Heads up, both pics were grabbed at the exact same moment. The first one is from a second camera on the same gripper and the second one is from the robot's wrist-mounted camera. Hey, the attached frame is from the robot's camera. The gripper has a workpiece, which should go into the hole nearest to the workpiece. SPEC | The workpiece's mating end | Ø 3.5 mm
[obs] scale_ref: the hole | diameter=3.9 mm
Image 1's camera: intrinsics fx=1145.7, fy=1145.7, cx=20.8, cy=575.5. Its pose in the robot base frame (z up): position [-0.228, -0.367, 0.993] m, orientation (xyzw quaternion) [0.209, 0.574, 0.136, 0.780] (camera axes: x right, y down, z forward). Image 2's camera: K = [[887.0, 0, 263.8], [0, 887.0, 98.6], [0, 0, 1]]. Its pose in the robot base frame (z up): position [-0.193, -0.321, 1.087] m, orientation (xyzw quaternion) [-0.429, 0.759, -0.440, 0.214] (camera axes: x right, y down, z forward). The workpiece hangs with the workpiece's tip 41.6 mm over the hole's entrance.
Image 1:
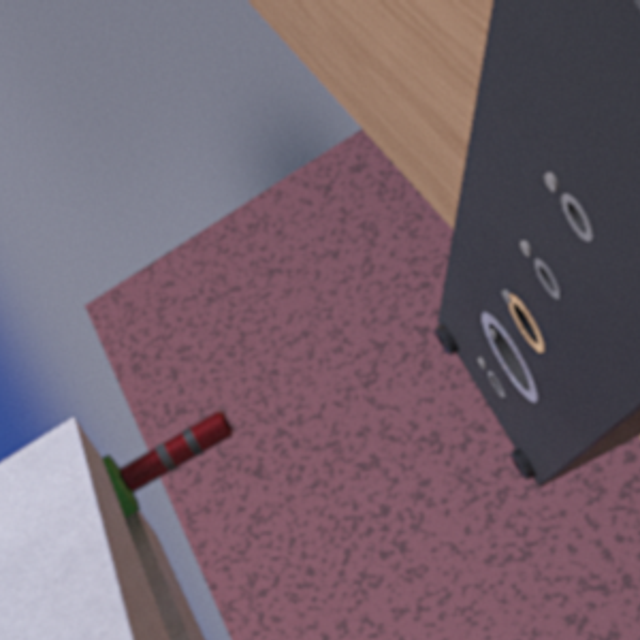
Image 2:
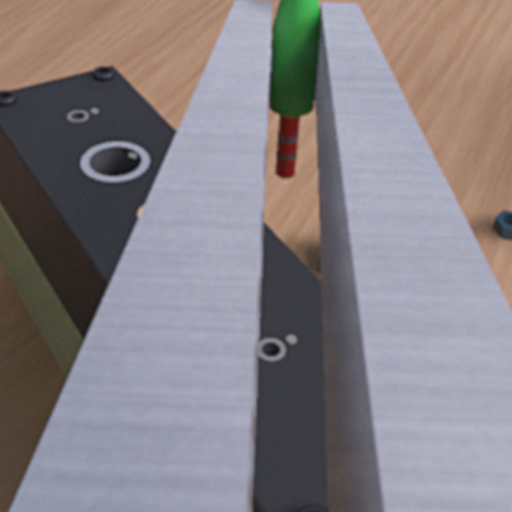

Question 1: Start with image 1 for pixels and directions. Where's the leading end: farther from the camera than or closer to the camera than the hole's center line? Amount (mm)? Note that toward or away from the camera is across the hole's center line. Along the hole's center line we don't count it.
0.0 mm

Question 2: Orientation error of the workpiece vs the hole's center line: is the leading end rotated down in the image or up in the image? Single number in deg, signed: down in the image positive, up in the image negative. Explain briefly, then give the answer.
Leading end at [228, 421]
10 mm back along its center line: [153, 465]
If it were straight, that would be at [153, 465]
The difference has a component of 0.2 px up in the image
At about 8.54 px/mm, that's 0.2 / 8.54 = 0.0 mm
Its back end leans asin(0.0 / 10) = 0° that way
So: 0
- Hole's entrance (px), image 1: [577, 217]
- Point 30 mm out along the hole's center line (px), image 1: [320, 367]
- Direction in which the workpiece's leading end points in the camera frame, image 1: [0.84, -0.48, -0.25]
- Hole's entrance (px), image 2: [271, 349]
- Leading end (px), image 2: [284, 175]
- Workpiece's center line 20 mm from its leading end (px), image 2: [293, 72]
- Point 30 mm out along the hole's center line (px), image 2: [280, 228]
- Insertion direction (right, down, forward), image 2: [-0.05, 0.85, 0.52]
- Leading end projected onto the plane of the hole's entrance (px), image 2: [270, 349]
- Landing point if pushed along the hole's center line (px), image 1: [577, 217]

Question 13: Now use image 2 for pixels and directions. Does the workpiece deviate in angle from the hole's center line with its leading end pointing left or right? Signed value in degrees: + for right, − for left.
0

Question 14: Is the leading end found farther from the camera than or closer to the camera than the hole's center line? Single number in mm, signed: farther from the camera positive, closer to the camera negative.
0.0
